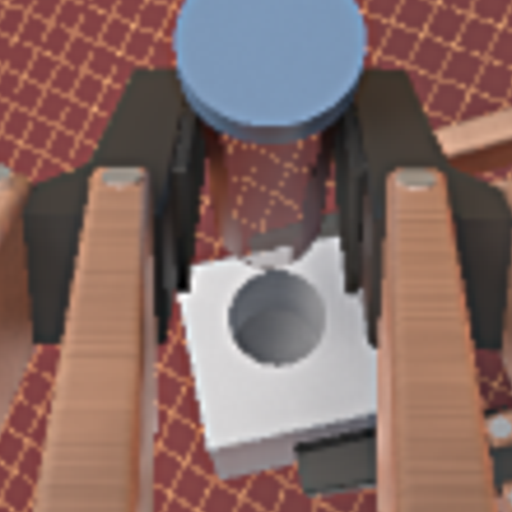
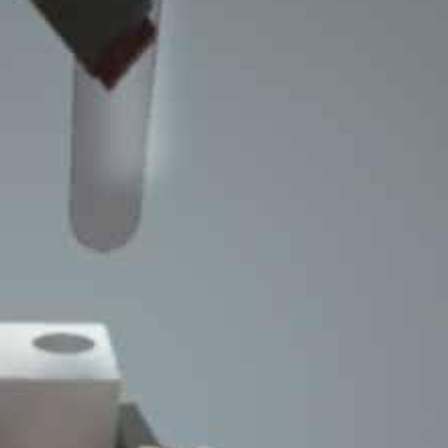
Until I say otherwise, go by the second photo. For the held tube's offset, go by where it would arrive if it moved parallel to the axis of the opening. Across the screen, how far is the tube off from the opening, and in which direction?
10.6 mm to the right
